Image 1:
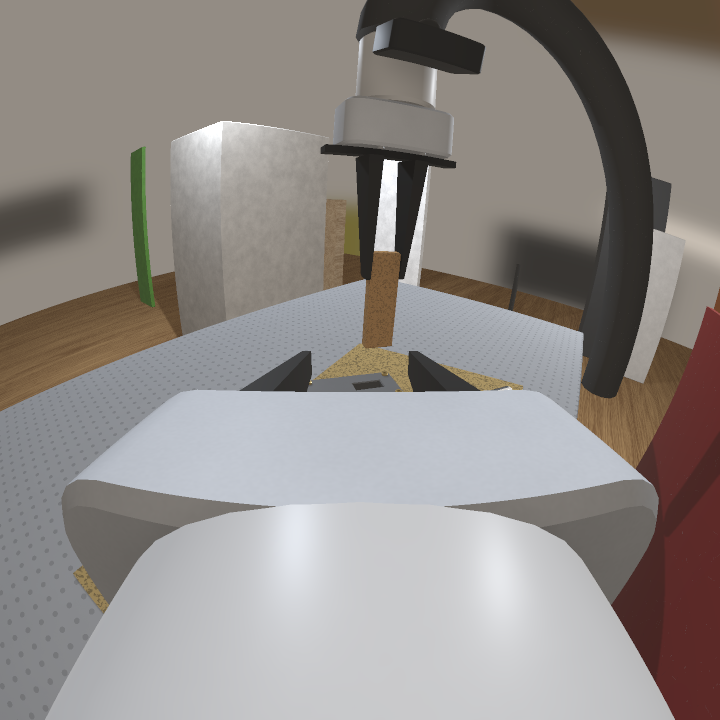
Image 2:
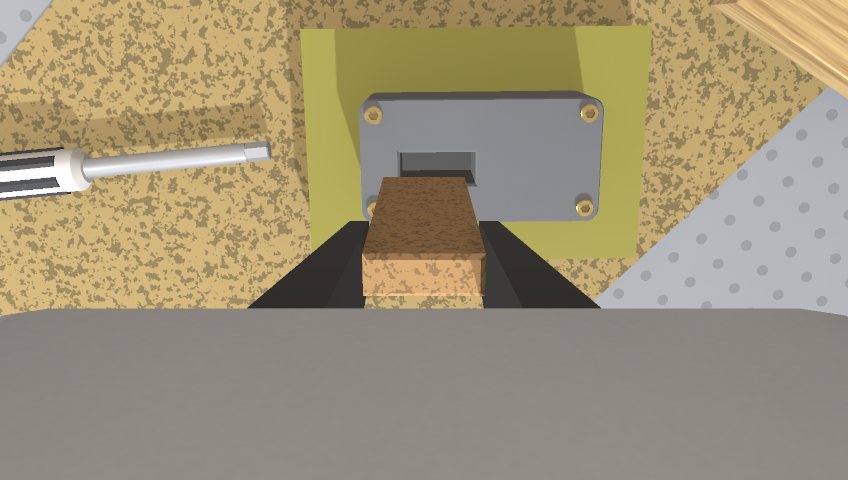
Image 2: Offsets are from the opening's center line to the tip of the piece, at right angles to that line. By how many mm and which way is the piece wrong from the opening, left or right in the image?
5.1 mm left
